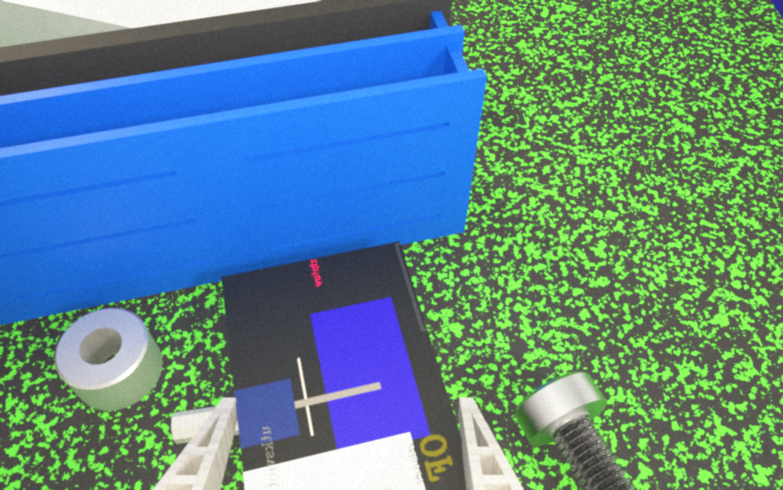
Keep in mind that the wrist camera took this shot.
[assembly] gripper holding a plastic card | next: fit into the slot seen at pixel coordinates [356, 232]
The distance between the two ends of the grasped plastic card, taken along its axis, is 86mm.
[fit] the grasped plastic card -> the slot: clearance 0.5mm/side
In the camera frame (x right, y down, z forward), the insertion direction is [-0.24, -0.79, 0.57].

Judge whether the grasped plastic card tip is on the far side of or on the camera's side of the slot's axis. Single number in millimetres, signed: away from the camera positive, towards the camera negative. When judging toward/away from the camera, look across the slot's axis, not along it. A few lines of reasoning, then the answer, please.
Tip at (312, 259), slot at (356, 232)
Gap along the axis ≈ 9.2 mm
Pushed straight in, it lands at (307, 235)
Its miss has a component of 8.8 px towards the camera
Scale that way ≈ 1.94 px/mm
Offset = 8.8 / 1.94 = 4.5 mm
=> -4.5
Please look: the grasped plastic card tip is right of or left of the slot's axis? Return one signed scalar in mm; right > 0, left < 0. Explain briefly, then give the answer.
Tip at (312, 259), slot at (356, 232)
Gap along the axis ≈ 9.2 mm
Pushed straight in, it lands at (307, 235)
Its miss has a component of 48.8 px left
Scale that way ≈ 3.23 px/mm
Offset = 48.8 / 3.23 = 15.1 mm
=> -15.1
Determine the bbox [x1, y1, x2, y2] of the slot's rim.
[270, 214, 438, 250]
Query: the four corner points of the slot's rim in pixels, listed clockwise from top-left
(270, 247), (438, 214), (438, 217), (271, 250)
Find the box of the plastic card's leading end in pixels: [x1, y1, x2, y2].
[225, 241, 395, 277]
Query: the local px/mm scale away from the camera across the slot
1.9
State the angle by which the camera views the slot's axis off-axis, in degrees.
53°
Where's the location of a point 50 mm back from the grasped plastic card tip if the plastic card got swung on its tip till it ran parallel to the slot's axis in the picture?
(345, 415)
